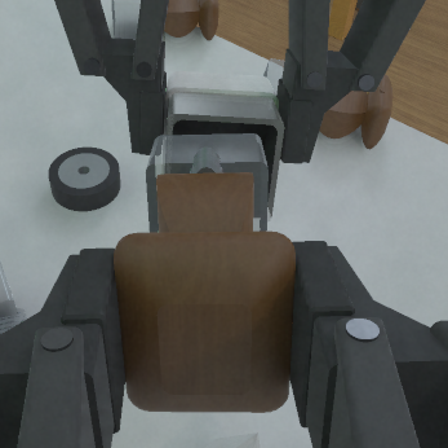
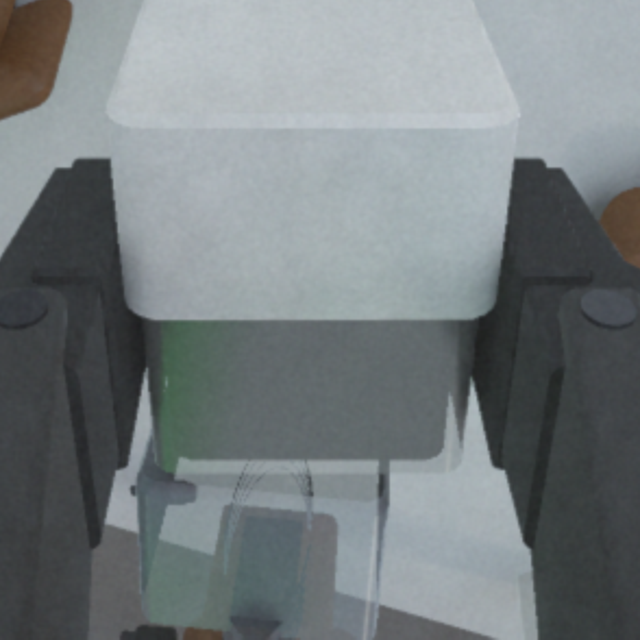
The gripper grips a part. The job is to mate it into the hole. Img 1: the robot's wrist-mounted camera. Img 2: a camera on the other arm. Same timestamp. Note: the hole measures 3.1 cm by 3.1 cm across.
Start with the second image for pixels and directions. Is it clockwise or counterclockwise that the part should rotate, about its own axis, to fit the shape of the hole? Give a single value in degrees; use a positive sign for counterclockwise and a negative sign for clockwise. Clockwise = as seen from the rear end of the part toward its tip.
-5
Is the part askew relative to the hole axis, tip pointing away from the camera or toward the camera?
away
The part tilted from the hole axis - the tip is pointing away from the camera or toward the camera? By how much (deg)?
away, 2°
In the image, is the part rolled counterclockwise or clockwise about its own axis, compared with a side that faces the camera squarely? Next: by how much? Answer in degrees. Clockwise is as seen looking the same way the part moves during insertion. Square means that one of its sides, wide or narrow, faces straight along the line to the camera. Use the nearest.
counterclockwise, 5°
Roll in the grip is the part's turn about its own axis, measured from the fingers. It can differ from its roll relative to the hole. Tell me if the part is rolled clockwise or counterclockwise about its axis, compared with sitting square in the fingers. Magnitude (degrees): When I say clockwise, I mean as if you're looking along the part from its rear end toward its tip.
0°
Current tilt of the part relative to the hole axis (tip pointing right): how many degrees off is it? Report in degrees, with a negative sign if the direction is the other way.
2
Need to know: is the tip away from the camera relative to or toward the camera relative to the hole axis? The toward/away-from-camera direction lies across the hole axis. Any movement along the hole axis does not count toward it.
away
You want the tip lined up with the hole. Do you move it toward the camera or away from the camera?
toward
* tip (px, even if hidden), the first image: [208, 182]
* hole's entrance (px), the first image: [221, 170]
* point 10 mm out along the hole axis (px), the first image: [223, 184]
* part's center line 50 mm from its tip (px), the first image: [206, 271]
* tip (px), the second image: [273, 403]
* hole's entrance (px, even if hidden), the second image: [306, 362]
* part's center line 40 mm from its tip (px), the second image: [266, 610]
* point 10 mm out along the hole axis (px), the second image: [306, 420]
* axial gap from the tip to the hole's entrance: 7.6 mm
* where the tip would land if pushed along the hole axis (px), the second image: [273, 358]
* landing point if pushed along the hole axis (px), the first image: [207, 172]
